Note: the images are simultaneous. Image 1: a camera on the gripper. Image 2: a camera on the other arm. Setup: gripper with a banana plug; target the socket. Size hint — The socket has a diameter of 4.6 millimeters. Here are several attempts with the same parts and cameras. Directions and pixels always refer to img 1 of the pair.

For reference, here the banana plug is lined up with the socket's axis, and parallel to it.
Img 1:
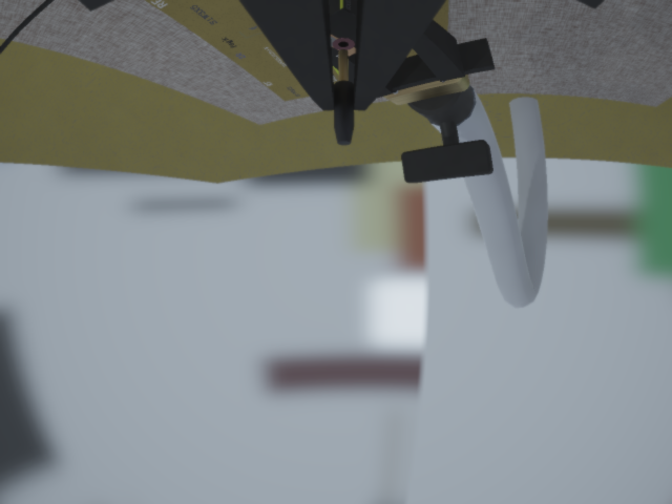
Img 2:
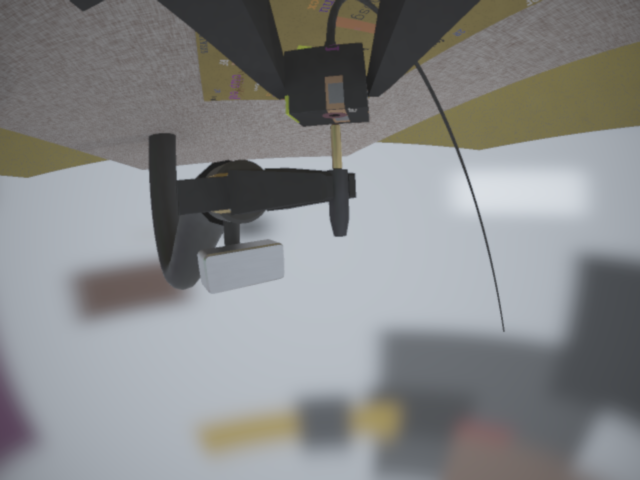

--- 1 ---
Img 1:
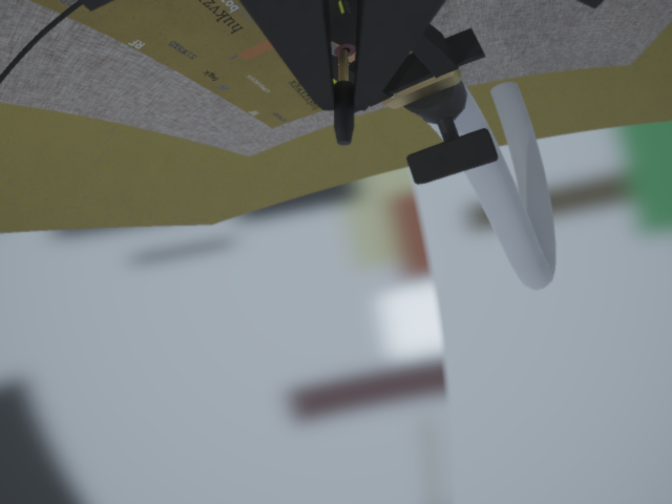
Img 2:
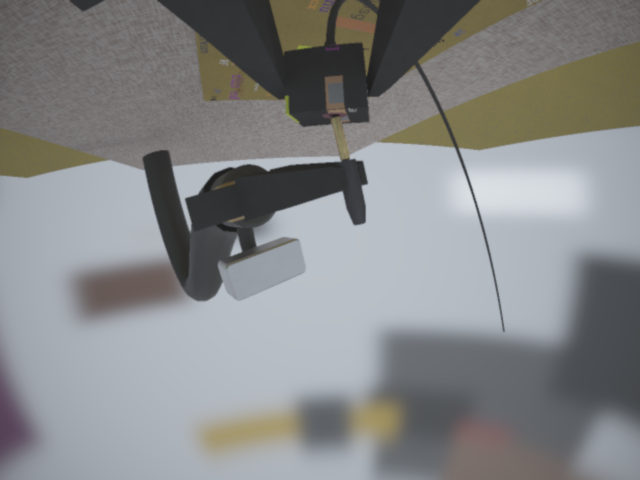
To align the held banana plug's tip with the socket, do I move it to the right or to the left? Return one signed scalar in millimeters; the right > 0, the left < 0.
0.7
